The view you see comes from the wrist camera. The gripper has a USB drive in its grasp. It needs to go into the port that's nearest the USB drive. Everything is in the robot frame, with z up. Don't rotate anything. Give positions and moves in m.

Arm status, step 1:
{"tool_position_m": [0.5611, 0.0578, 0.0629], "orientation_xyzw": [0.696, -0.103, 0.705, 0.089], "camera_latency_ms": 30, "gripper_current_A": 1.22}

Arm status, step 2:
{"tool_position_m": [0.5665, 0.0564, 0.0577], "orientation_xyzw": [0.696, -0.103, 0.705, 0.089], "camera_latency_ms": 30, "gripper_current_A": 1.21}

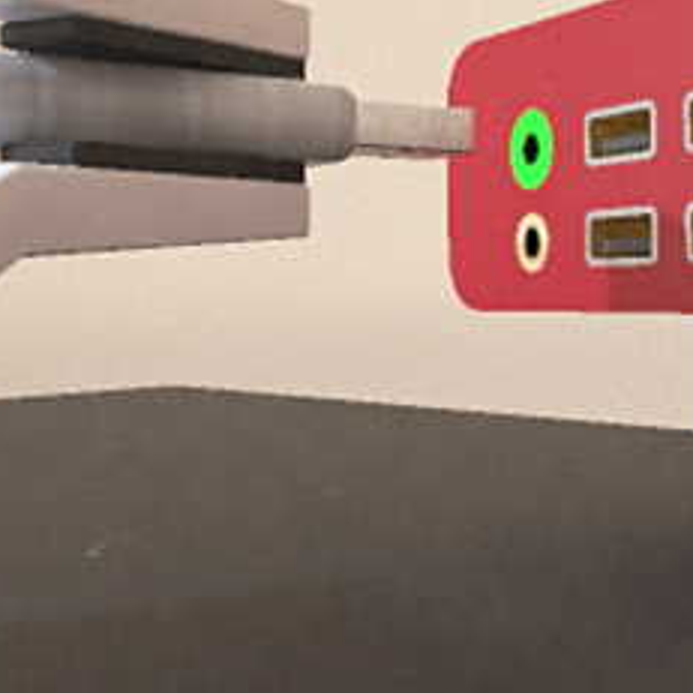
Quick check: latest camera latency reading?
30 ms

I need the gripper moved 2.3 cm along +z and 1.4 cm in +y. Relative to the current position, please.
[0.0000, 0.0140, 0.0230]
